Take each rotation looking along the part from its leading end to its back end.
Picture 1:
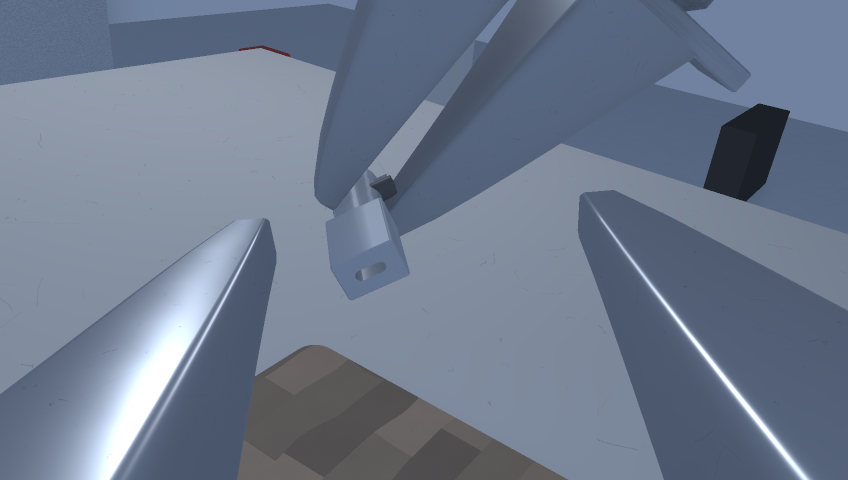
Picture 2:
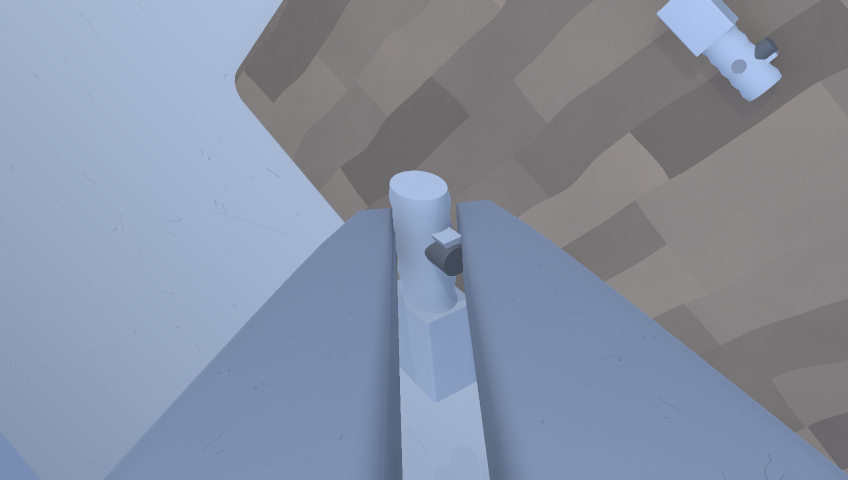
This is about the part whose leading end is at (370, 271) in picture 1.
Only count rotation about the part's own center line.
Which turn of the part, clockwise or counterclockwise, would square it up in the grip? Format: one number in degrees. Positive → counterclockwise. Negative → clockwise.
30
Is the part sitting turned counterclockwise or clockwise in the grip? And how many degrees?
30° clockwise
